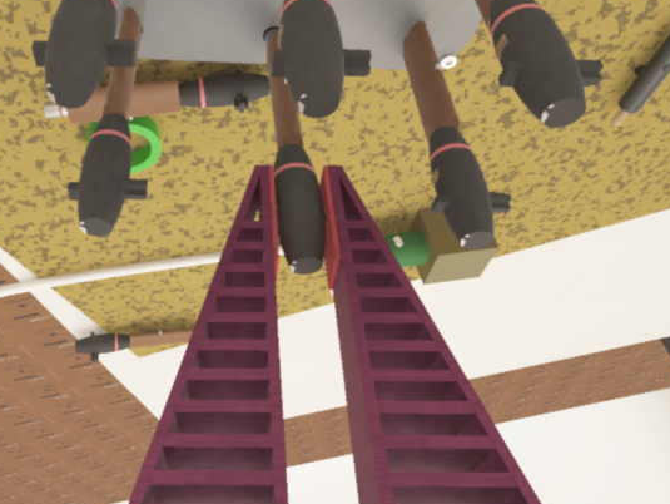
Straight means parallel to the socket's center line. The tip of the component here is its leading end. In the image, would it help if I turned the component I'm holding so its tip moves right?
Yes
